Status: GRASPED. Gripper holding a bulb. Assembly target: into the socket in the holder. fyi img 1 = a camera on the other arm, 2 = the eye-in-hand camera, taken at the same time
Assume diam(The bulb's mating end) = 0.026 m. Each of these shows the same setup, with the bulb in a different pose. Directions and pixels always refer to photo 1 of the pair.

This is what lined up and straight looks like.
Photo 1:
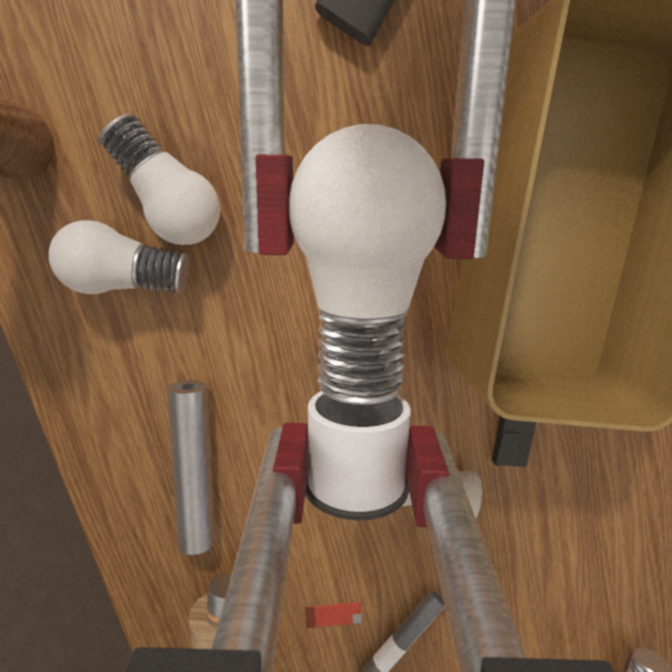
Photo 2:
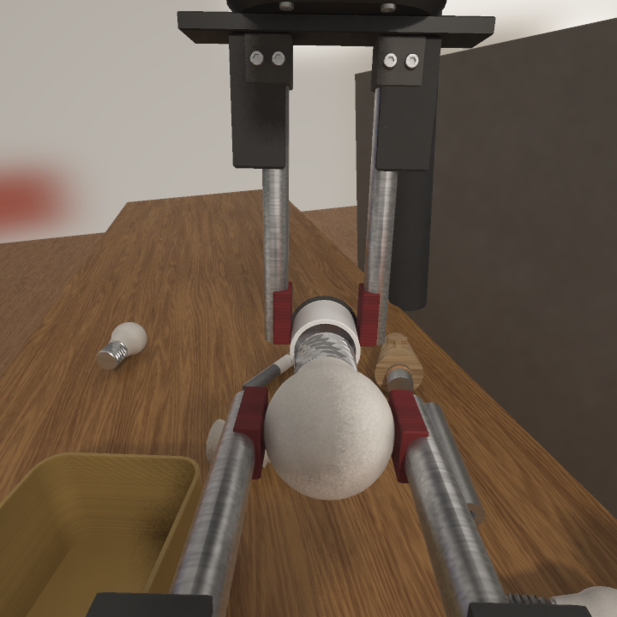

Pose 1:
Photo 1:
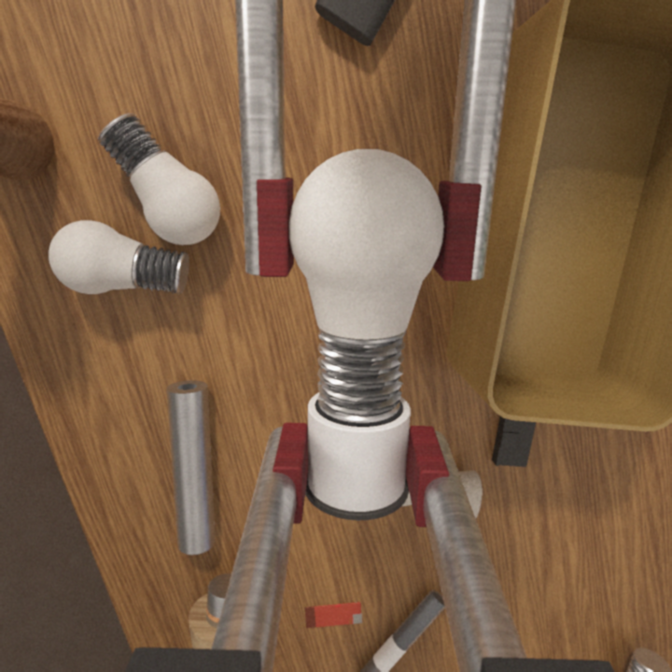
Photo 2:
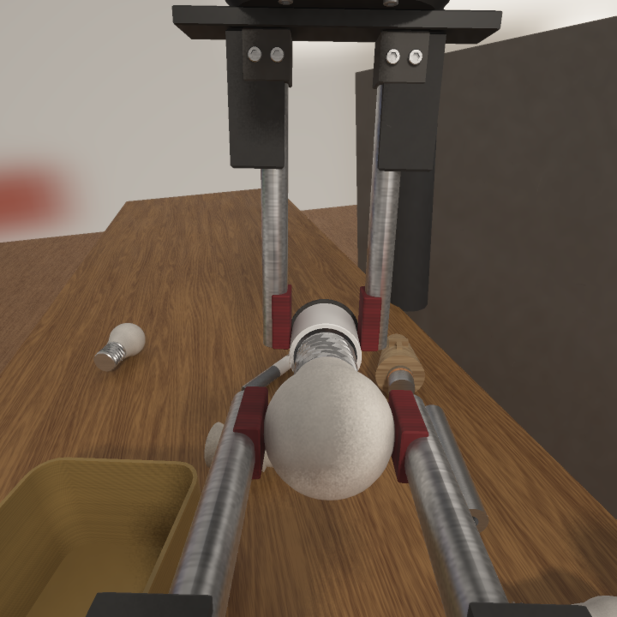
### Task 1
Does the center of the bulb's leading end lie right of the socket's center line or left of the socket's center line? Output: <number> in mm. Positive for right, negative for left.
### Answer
0.0

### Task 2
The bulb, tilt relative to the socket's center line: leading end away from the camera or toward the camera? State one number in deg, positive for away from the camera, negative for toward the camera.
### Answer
0

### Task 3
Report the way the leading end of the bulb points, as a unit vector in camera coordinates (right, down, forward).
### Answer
[-0.02, 0.95, 0.32]

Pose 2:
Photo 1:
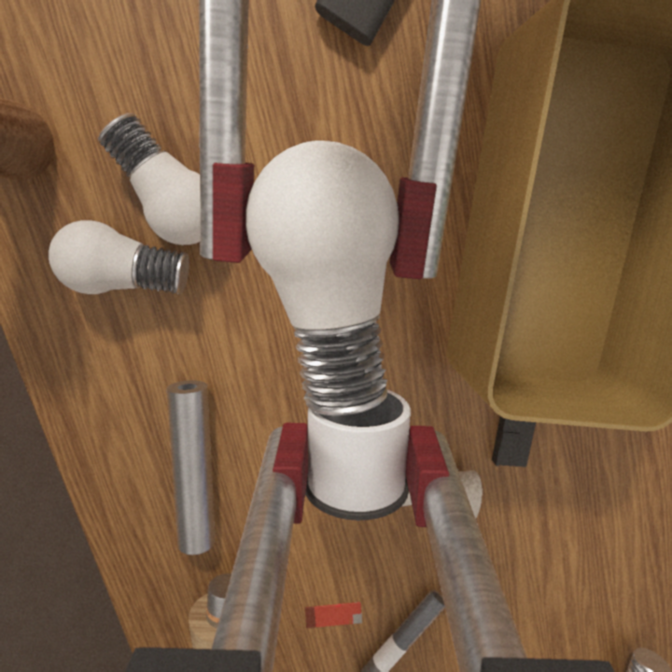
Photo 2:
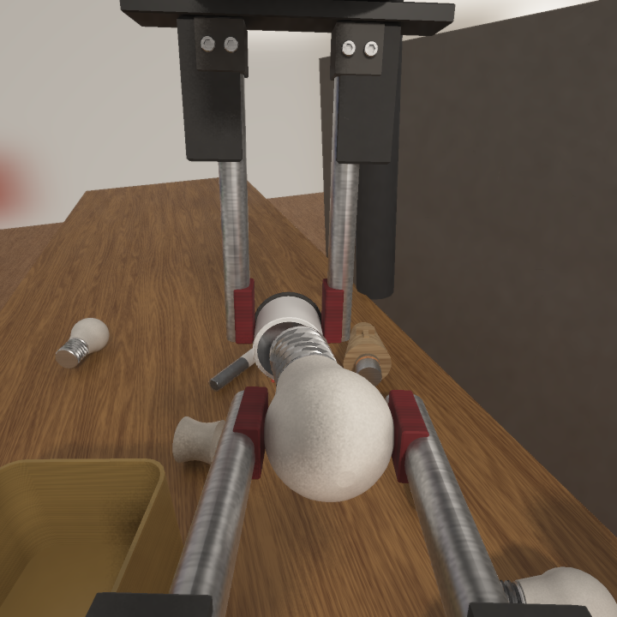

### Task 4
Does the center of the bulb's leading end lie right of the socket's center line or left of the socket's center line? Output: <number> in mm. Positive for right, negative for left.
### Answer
-3.8

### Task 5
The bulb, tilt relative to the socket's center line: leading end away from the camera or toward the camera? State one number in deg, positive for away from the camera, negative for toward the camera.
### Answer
-3

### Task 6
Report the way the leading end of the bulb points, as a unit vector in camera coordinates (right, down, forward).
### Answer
[0.13, 0.96, 0.26]

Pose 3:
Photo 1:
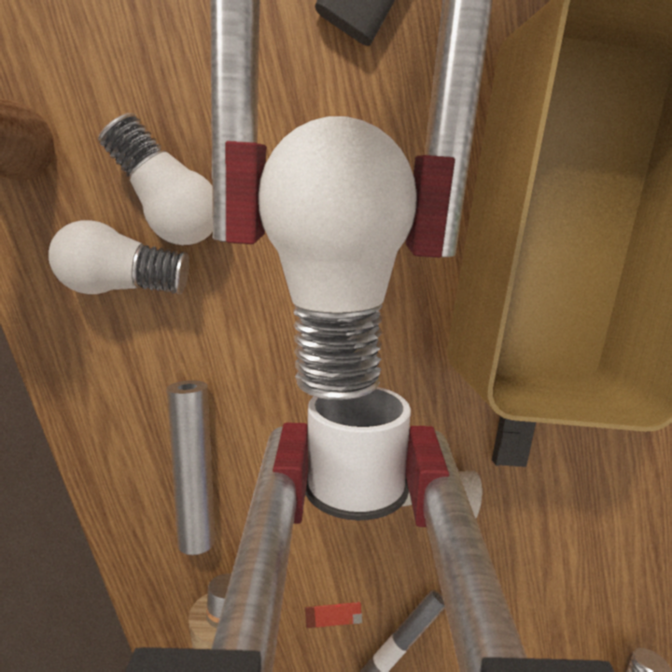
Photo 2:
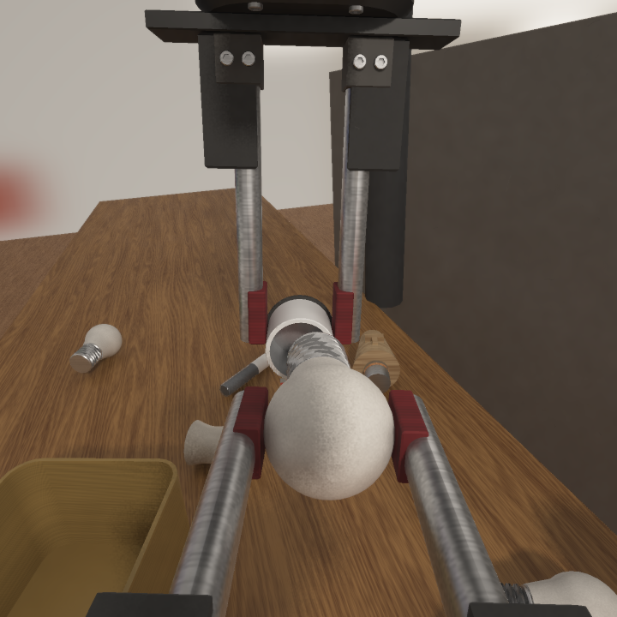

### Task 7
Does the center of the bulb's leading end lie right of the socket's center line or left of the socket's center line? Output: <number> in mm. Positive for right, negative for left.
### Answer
-6.6

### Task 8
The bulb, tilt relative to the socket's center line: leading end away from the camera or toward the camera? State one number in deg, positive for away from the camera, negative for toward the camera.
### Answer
0

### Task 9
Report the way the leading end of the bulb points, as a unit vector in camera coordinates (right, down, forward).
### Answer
[0.01, 0.95, 0.32]
